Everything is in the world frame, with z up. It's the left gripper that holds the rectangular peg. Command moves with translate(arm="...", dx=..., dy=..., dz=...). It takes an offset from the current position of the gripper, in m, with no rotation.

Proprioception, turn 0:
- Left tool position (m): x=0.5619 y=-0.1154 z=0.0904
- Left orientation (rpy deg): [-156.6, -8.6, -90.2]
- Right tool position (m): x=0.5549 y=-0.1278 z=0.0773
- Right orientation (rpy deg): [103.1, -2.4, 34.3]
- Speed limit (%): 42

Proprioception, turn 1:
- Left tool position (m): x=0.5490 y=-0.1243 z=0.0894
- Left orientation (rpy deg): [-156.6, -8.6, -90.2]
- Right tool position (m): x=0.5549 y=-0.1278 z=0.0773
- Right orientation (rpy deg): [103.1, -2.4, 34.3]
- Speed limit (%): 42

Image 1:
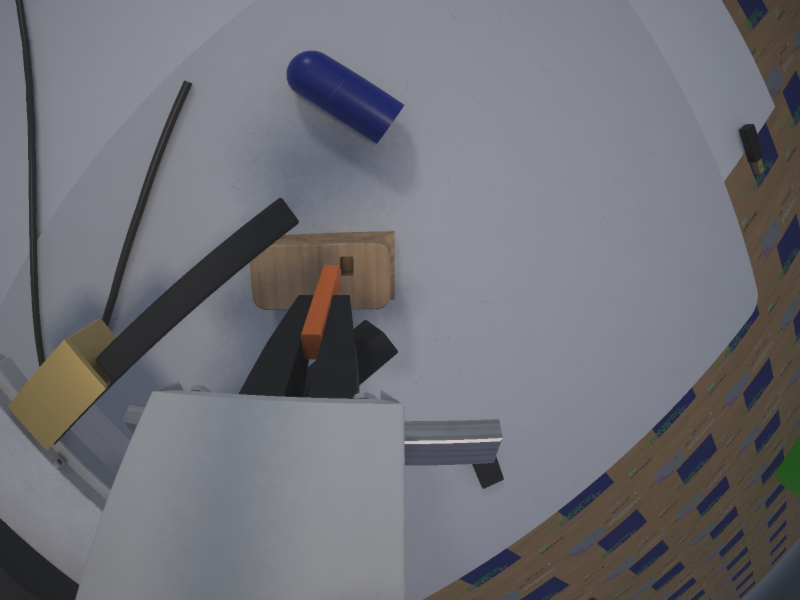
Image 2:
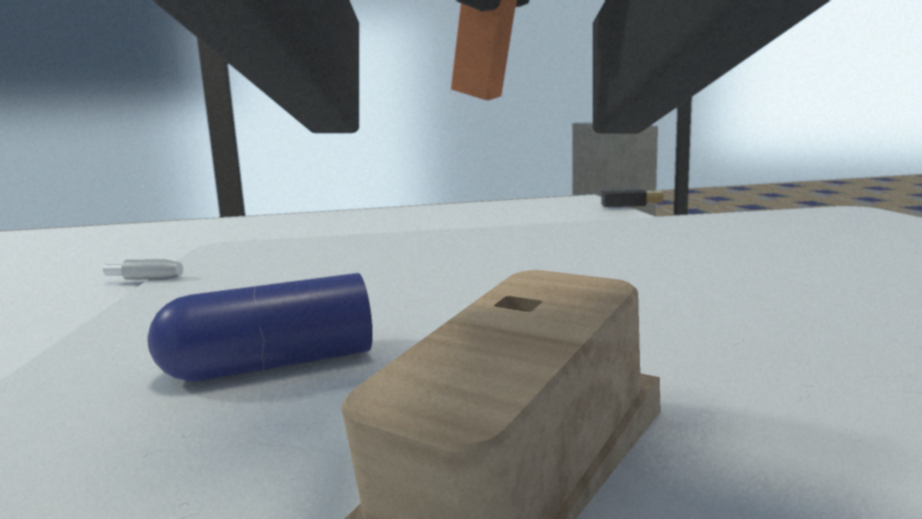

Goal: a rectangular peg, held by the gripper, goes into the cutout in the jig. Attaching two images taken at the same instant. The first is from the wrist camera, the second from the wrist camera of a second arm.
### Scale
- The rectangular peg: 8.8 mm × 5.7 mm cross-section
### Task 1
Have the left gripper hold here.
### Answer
translate(arm="left", dx=0.0000, dy=0.0000, dz=0.0000)
